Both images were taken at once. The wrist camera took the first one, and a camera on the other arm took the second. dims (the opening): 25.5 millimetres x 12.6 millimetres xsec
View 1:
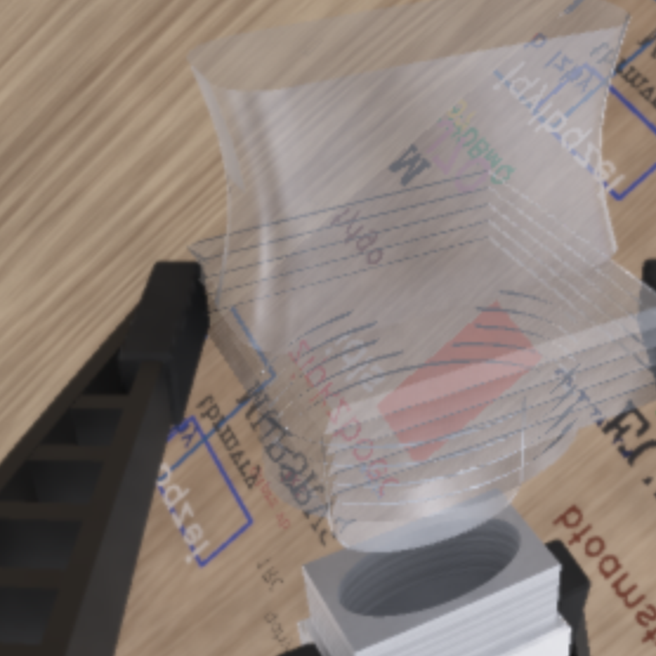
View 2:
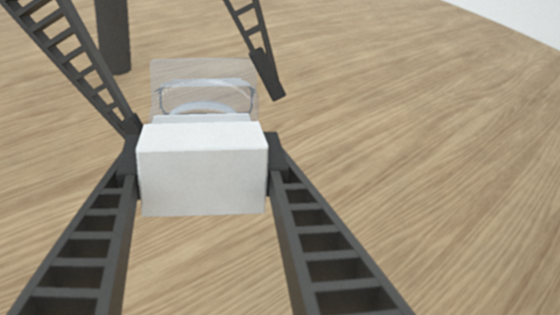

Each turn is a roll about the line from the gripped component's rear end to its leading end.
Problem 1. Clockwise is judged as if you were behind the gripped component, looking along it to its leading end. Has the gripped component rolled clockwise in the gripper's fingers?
No
